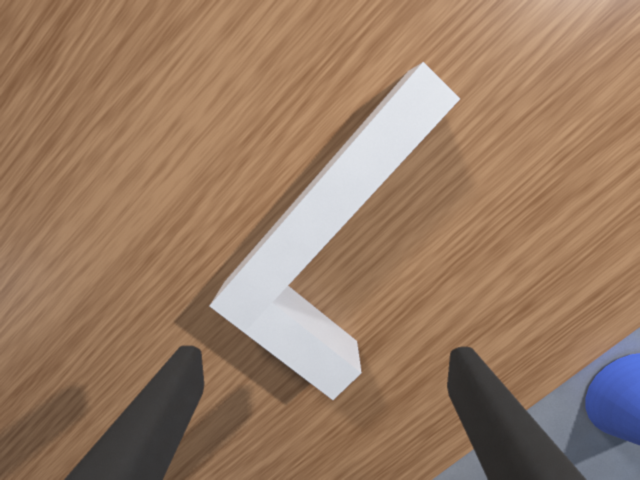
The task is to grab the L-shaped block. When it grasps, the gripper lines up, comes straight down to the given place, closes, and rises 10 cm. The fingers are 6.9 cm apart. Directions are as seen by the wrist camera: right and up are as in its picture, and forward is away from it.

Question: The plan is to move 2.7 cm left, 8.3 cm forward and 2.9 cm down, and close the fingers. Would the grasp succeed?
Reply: No

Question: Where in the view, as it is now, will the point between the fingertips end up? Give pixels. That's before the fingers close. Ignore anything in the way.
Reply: (267, 376)

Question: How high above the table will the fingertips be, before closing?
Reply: 1.3 cm

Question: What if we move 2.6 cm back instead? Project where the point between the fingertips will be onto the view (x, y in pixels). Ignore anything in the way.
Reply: (326, 406)

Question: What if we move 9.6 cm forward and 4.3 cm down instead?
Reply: (322, 394)
